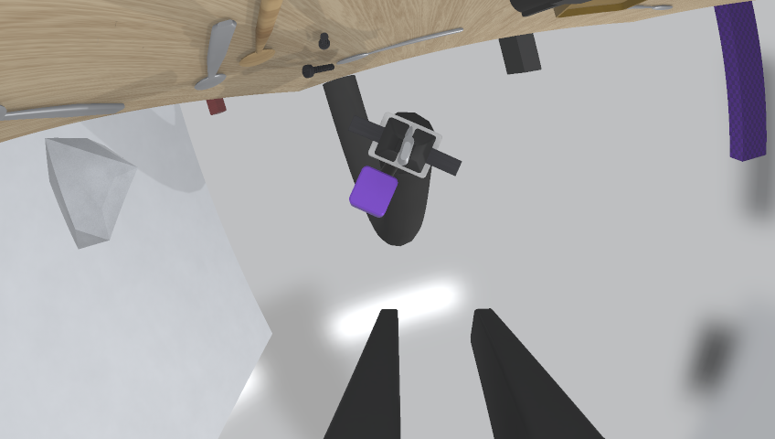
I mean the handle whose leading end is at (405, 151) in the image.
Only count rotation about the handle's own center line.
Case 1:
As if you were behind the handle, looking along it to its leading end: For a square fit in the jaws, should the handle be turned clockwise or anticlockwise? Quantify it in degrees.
6° anticlockwise
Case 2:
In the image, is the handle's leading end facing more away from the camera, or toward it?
toward
